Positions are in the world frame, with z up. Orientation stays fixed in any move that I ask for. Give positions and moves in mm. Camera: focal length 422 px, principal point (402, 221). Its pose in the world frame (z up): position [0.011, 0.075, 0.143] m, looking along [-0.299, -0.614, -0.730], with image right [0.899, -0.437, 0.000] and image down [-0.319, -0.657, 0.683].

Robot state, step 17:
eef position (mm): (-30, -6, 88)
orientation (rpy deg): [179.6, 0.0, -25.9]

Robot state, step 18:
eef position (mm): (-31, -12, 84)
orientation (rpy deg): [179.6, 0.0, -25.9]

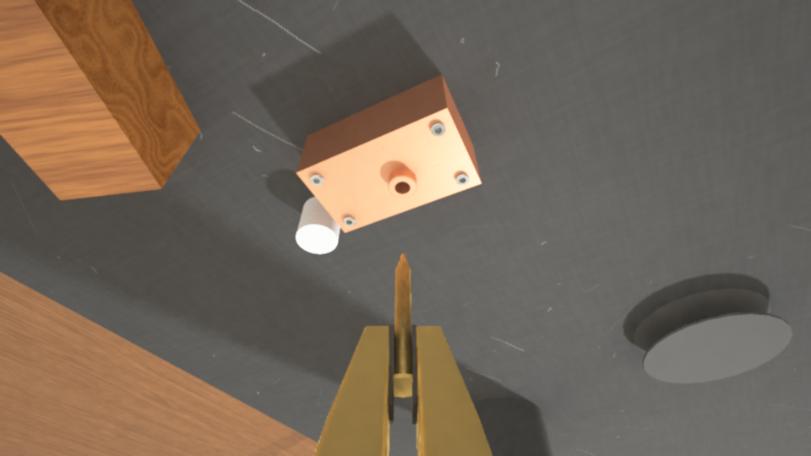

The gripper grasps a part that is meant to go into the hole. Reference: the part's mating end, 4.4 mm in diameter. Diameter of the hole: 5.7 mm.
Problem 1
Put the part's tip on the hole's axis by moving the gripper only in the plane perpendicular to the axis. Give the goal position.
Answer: (-31, -12, 84)

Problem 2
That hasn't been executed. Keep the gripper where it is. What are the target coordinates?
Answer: (-31, -12, 84)
